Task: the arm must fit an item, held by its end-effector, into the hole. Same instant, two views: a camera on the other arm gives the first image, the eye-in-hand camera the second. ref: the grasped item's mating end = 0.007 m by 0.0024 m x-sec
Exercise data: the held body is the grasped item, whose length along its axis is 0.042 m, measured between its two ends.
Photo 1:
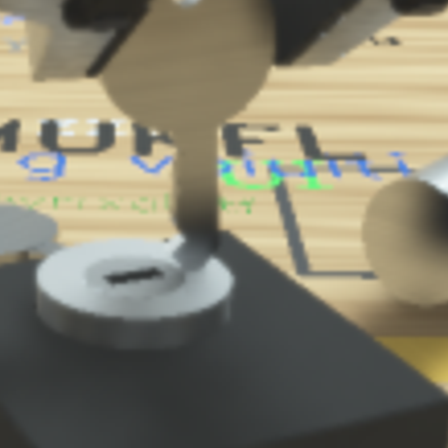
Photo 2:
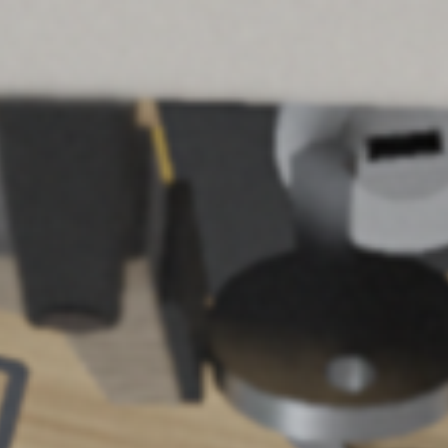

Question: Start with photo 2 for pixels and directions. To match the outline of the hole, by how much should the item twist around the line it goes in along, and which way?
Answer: Anticlockwise, 9°.
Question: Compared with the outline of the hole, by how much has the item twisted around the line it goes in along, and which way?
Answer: Clockwise, 9°.
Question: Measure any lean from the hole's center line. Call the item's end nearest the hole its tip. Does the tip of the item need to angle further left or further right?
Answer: Further right
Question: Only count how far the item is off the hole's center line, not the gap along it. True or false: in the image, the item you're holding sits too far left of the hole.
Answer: True
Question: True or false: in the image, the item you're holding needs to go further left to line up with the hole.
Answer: False
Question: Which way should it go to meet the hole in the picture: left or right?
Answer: Right
